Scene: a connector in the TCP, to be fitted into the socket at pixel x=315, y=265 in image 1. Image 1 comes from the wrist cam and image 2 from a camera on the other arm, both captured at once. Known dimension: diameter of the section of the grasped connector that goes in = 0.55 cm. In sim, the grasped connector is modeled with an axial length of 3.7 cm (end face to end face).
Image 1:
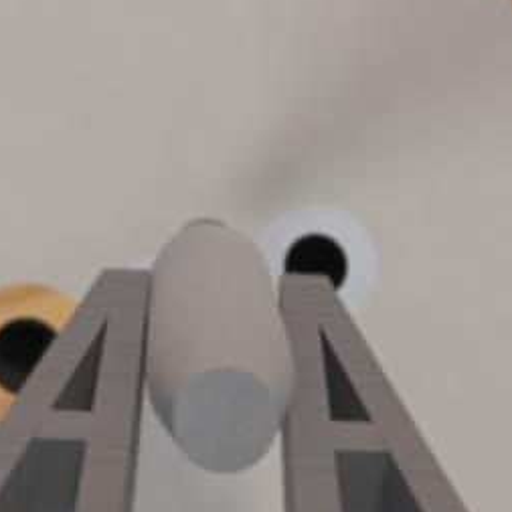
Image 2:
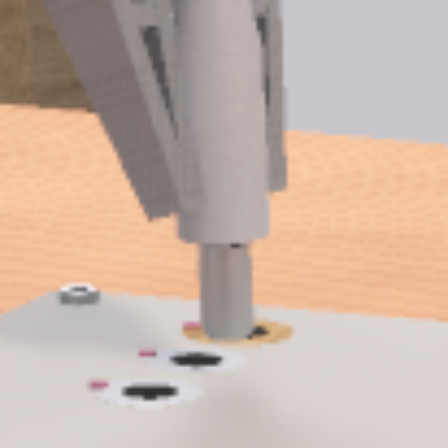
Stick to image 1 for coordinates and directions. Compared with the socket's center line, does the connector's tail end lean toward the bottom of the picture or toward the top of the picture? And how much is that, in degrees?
1 degree down

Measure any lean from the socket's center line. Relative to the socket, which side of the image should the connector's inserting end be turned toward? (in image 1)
Right

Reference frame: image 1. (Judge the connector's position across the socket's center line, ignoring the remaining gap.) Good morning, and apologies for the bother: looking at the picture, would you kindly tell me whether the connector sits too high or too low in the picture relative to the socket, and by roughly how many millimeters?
Too high, by 2.5 mm

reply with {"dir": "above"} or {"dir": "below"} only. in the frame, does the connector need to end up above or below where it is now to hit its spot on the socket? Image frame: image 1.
{"dir": "below"}
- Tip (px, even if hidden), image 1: [205, 247]
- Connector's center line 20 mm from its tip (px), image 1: [214, 323]
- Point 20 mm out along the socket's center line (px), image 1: [331, 335]
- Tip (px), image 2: [228, 337]
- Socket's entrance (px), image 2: [150, 391]
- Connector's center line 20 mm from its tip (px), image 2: [219, 148]
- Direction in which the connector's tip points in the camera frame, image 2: [0.04, 0.97, 0.24]
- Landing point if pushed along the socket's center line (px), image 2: [228, 376]
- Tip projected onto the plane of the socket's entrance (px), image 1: [206, 236]

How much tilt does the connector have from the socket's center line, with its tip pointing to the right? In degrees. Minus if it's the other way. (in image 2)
3

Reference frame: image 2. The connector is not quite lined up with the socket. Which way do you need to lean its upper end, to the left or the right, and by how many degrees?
To the right, 3°
